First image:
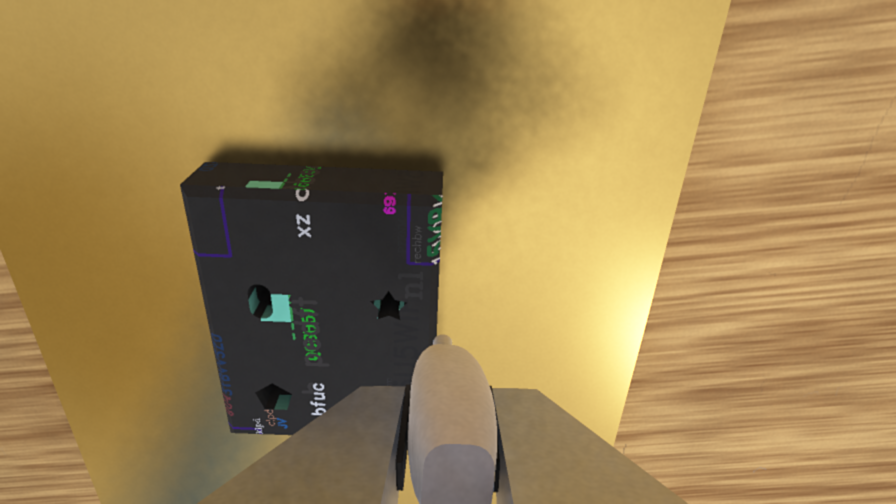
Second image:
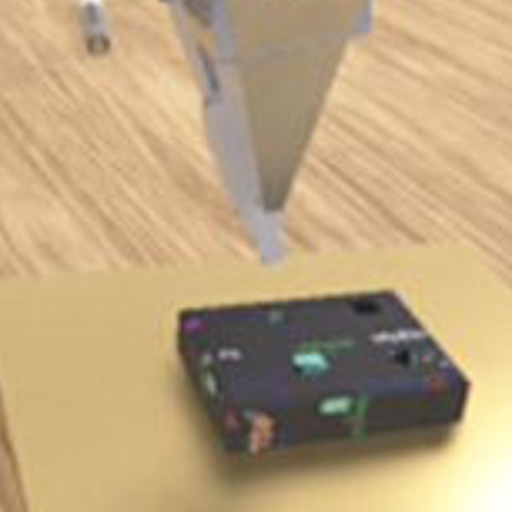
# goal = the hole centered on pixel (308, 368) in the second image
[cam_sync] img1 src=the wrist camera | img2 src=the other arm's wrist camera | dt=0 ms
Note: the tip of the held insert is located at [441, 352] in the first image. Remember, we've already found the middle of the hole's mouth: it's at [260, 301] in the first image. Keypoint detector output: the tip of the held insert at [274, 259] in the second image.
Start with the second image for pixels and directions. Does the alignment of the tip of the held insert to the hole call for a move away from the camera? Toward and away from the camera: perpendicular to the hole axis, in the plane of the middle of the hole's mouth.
no
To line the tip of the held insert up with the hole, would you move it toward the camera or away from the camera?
toward
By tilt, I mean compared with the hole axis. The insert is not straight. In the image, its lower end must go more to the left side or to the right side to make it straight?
left
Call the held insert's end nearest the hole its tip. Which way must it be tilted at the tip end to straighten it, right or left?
left
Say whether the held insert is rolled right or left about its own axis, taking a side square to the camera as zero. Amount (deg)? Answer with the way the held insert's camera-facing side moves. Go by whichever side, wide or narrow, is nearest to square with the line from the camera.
Unclear from this view: somewhere between 35 degrees left and 14 degrees right. I'd look again from closer, or from another side.
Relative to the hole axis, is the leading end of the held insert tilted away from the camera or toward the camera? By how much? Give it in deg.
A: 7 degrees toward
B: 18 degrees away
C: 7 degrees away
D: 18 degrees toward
C
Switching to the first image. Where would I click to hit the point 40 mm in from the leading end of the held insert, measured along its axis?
[454, 462]
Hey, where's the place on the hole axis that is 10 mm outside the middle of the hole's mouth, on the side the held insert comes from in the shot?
[243, 333]
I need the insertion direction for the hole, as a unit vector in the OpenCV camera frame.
[0.01, -0.49, 0.87]
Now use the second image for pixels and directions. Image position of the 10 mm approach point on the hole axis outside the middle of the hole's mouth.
[313, 331]
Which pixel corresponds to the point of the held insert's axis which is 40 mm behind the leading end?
[225, 115]
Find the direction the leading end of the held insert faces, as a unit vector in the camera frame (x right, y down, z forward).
[0.31, 0.69, 0.65]
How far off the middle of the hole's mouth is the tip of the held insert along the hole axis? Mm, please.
10.3 mm
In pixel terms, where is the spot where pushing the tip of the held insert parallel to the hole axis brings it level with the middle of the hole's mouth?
[271, 295]
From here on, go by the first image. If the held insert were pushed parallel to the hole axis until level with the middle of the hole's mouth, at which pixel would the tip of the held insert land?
[442, 319]
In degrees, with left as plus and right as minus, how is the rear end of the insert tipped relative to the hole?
+3°
